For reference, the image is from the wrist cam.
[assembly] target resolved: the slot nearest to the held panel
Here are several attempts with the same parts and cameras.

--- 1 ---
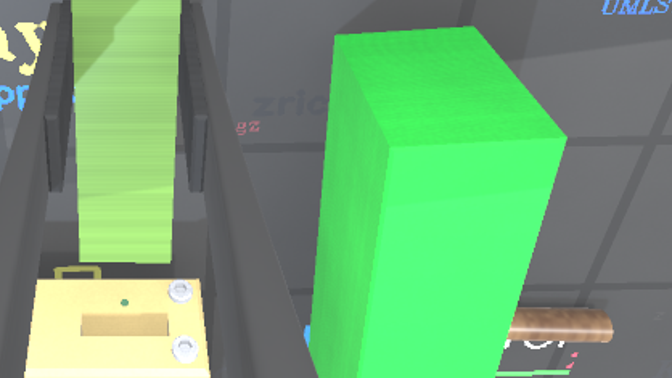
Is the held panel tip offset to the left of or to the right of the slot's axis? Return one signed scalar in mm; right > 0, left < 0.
0.2
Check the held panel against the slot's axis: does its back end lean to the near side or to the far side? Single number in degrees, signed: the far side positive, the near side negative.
5

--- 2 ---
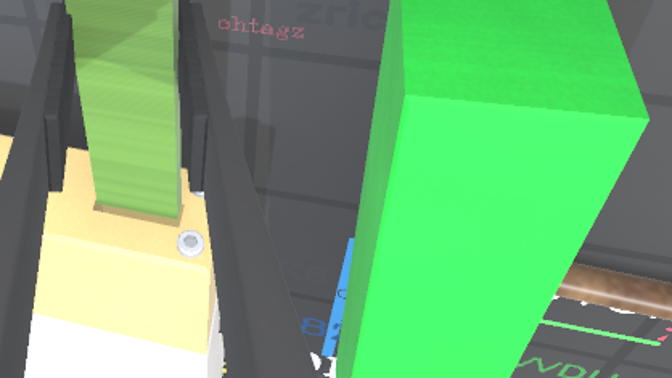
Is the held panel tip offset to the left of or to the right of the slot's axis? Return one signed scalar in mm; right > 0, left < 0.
0.3
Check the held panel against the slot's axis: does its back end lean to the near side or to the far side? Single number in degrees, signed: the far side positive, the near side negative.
0

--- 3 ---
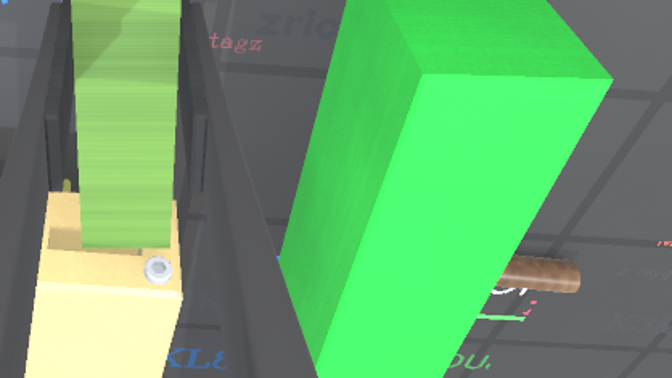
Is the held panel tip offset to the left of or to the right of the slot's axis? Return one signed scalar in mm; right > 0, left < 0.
7.0
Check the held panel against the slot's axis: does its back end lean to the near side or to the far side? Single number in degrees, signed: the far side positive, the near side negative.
5

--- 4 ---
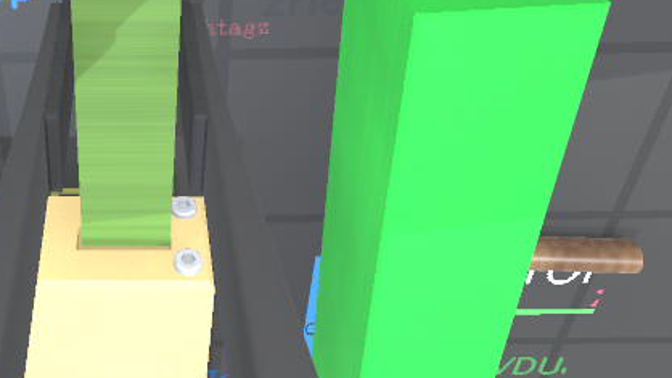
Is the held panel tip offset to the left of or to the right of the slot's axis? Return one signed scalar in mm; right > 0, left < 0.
0.5
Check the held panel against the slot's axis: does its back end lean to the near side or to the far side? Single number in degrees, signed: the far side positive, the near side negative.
-1
